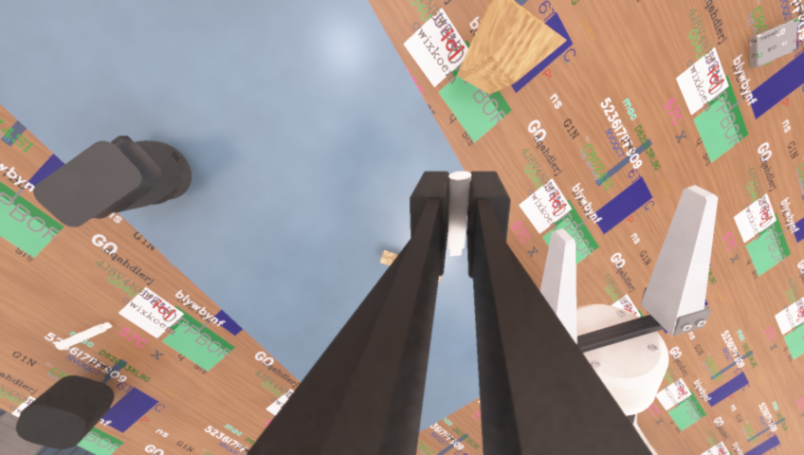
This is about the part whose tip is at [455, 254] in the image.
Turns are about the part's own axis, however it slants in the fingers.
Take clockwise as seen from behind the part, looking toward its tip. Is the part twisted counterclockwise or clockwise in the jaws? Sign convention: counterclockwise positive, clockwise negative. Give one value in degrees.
9
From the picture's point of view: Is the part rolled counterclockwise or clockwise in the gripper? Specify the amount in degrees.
counterclockwise, 9 deg
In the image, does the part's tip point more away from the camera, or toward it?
away
